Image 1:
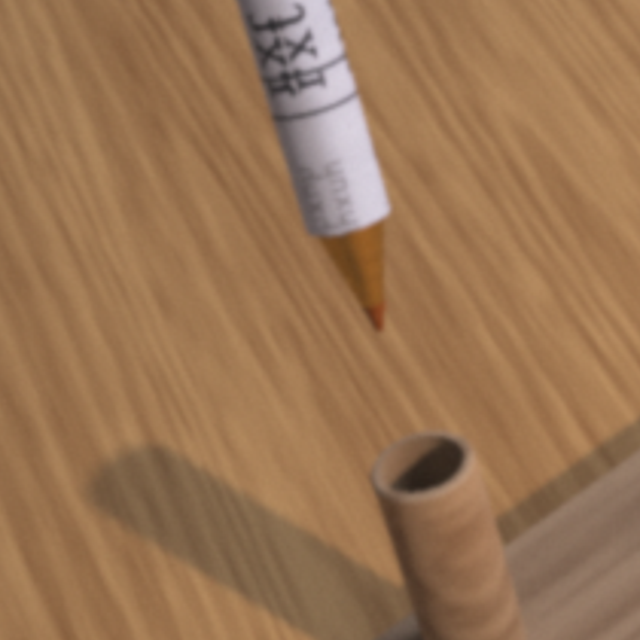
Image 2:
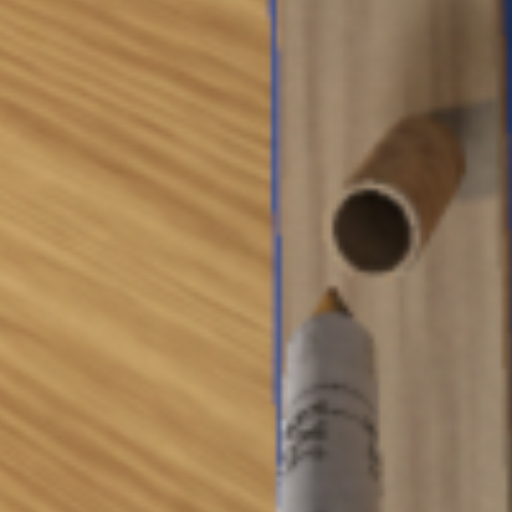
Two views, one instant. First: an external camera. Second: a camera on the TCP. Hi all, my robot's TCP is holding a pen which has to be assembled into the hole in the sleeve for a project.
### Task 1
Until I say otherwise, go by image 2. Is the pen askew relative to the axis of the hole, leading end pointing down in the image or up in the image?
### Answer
Up

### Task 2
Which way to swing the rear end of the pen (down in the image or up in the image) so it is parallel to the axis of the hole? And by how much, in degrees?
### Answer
Up, 8 deg

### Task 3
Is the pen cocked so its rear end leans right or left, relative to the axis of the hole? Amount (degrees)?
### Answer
Right, 14 deg

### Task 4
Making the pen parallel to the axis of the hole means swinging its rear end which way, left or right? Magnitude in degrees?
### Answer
Left, 14 deg
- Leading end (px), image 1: (380, 330)
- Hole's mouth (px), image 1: (422, 463)
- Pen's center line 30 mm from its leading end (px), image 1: (306, 78)
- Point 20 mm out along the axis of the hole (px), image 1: (381, 332)
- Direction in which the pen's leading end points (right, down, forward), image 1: [0.26, 0.88, 0.39]
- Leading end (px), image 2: (332, 291)
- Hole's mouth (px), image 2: (372, 231)
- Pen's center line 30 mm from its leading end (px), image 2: (330, 450)
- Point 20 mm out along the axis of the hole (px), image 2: (332, 290)
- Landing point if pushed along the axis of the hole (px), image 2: (372, 231)
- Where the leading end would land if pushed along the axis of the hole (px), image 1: (421, 463)

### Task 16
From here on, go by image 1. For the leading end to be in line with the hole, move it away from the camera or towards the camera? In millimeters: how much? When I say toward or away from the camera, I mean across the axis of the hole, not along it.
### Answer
0 mm
